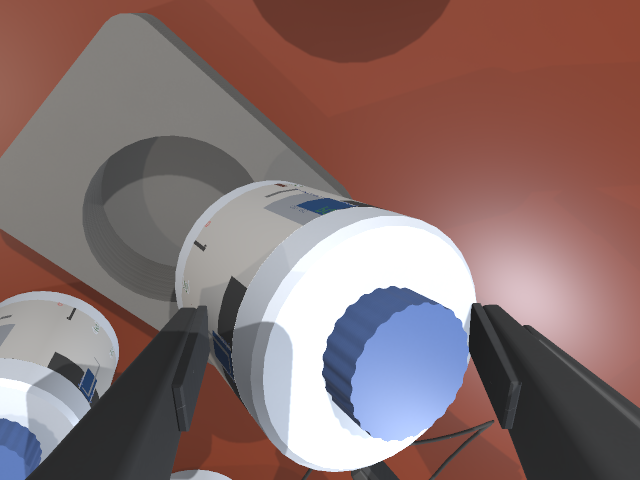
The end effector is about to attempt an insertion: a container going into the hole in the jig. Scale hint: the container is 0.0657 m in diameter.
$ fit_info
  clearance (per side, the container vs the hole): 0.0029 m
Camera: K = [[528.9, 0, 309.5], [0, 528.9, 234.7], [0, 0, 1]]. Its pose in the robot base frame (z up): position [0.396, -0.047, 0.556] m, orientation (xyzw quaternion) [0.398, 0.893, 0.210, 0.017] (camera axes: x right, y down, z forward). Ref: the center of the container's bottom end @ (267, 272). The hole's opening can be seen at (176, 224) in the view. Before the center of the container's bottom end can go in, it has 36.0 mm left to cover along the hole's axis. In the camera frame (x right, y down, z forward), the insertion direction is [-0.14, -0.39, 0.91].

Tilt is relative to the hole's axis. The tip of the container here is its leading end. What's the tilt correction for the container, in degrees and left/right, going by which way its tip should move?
19° right
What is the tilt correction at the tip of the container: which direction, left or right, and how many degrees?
Right, 19°
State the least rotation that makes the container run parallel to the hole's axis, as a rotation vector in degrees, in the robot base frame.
[9, 20, 0]
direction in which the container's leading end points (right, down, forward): [-0.47, -0.21, 0.86]
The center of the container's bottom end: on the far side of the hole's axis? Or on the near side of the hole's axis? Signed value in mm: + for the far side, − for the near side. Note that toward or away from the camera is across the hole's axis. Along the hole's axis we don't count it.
+2
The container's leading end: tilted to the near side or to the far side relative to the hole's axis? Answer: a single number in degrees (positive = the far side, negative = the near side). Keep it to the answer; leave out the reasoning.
+11
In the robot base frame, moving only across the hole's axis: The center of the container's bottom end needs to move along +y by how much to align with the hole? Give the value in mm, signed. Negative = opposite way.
-29
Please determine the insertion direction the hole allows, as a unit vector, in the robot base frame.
[0.00, 0.00, -1.00]
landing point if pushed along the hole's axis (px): (261, 233)
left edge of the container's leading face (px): (179, 278)
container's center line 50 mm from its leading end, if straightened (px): (279, 358)
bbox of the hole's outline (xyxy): [82, 136, 265, 302]
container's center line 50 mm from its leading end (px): (341, 323)
